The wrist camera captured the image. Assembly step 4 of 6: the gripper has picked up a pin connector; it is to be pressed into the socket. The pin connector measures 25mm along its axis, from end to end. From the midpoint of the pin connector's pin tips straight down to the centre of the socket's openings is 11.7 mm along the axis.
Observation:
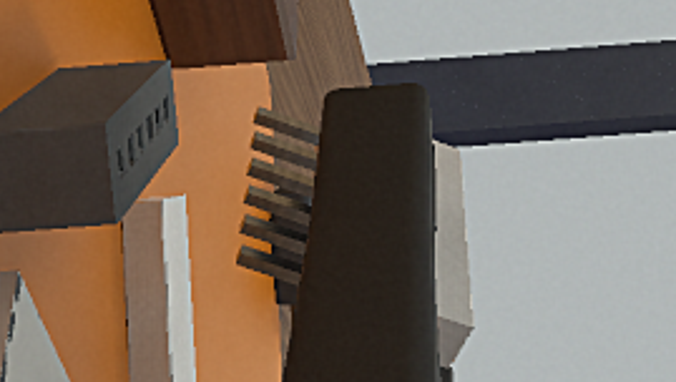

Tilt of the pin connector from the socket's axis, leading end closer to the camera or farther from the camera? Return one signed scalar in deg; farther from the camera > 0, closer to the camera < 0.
-19

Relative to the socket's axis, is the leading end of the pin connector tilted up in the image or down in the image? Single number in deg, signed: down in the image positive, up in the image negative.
-23

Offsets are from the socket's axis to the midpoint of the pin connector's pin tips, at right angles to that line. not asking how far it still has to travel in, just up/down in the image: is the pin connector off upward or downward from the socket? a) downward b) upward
a

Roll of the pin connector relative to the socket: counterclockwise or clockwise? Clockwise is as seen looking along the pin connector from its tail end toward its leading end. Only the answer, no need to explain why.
Counterclockwise
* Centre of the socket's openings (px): (145, 134)
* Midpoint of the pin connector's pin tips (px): (247, 179)
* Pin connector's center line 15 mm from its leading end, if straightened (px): (384, 169)
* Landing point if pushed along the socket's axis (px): (142, 188)
